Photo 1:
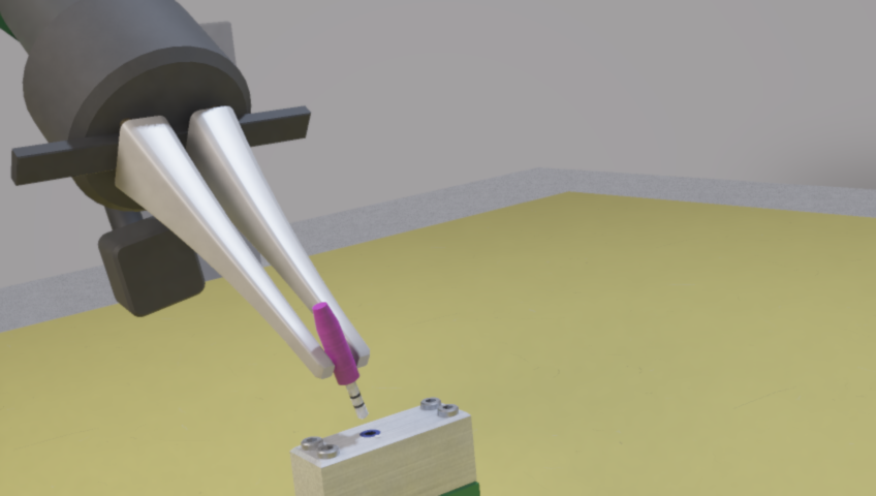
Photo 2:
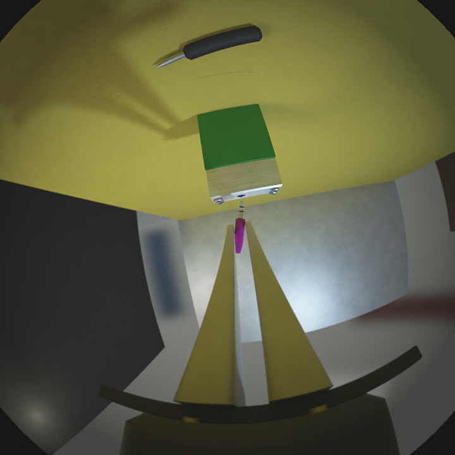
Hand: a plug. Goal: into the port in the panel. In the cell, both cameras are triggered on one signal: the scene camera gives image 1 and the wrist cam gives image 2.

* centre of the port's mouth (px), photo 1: (370, 433)
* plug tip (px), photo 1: (363, 416)
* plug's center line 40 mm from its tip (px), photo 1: (320, 306)
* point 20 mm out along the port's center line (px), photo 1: (363, 372)
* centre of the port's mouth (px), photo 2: (241, 195)
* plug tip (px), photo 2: (242, 201)
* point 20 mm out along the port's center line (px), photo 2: (246, 220)
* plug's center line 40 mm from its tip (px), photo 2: (237, 252)
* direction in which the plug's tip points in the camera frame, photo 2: [0.10, -0.99, 0.06]
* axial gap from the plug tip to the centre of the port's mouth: 5.1 mm
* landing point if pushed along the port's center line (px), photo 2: (240, 195)
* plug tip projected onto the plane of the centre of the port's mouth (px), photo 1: (365, 431)
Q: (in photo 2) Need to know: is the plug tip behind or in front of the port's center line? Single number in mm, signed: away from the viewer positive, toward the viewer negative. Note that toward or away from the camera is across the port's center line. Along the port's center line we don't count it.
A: -2.6
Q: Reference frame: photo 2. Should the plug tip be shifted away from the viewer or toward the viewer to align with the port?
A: away
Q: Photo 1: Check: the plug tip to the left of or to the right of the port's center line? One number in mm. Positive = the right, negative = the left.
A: -1.5
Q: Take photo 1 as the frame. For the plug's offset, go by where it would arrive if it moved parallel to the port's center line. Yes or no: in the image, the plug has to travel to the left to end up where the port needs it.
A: No
